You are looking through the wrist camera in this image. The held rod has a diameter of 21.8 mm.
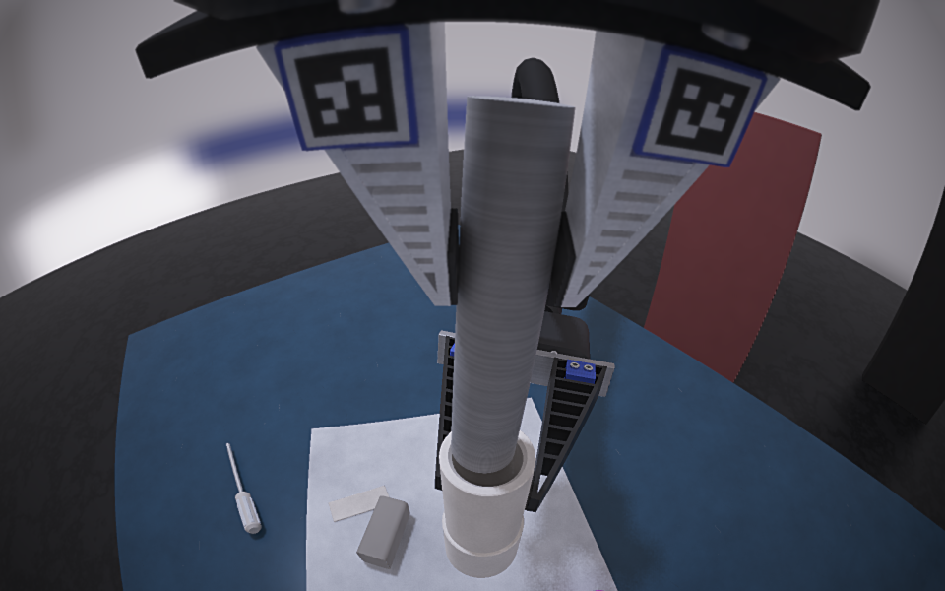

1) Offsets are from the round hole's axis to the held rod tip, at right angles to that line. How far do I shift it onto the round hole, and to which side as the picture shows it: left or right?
1.7 mm to the right

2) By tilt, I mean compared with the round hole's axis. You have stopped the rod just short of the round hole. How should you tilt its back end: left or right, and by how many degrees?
Left, 3°

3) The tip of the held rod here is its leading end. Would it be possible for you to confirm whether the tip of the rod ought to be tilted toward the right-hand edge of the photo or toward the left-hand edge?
It ought to be tilted toward the right-hand edge.

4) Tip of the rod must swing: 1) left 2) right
2

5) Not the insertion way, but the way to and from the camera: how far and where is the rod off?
2.2 mm too far from the camera

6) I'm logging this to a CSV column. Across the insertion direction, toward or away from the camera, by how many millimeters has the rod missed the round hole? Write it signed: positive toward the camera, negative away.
-2.2

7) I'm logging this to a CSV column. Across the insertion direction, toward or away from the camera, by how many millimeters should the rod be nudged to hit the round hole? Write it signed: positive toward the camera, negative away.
2.2
